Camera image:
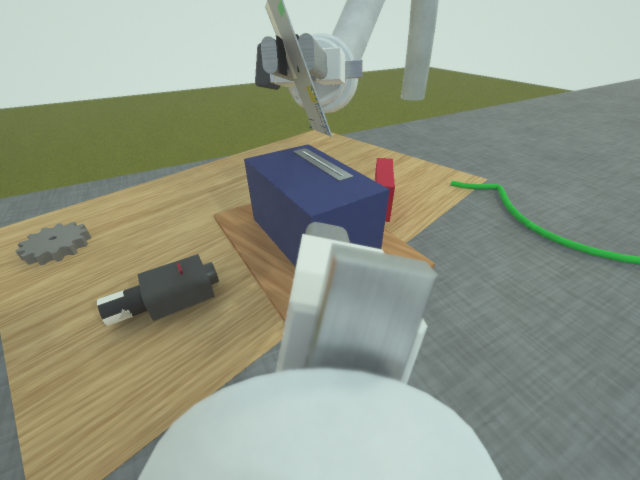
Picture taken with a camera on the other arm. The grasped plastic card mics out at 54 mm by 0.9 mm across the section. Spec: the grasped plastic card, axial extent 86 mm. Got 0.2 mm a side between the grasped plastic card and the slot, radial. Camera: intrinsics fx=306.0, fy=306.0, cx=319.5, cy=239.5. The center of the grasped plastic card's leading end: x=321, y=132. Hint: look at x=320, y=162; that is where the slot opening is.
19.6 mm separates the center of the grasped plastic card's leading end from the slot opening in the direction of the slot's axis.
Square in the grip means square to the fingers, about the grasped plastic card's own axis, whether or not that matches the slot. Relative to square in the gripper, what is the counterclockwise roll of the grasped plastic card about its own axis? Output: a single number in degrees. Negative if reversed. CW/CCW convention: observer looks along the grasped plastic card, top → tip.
24.4
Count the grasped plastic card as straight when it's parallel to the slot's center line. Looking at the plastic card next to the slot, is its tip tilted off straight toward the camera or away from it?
Its tip is tilted off toward the camera.
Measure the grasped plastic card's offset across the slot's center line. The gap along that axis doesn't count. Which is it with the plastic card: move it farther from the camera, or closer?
Move it closer to the camera, 8.2 mm.
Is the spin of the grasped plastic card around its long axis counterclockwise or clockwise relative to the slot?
Clockwise
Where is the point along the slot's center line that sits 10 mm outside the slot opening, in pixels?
x=320, y=149
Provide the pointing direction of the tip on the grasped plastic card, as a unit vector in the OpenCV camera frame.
[0.37, 0.80, 0.48]
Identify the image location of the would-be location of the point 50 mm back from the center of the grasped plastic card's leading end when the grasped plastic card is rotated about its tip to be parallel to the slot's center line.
x=321, y=53
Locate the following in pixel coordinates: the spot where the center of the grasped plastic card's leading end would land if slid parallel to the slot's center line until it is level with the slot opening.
x=321, y=158
